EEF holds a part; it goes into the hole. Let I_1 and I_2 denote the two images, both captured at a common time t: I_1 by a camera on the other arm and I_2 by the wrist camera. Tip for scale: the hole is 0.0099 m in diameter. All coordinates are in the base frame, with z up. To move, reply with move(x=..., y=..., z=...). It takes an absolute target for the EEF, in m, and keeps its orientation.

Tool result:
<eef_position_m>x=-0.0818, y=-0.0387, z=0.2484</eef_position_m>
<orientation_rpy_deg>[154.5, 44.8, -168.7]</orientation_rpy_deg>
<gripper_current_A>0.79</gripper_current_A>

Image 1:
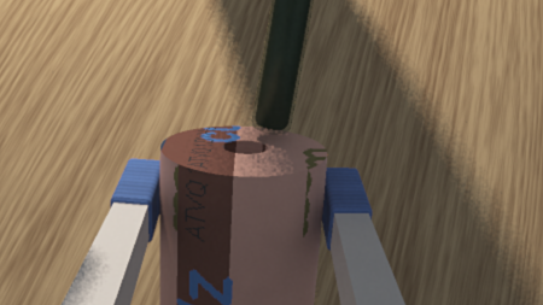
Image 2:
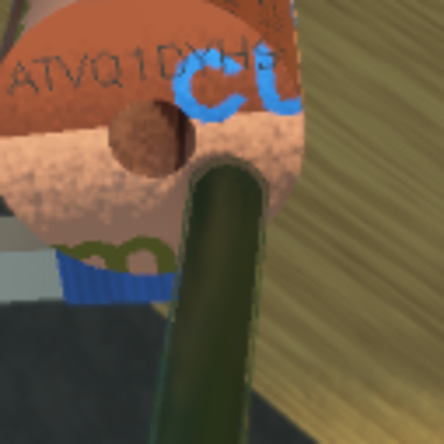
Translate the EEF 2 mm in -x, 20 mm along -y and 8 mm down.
move(x=-0.0838, y=-0.0587, z=0.2404)

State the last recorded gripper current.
0.79 A
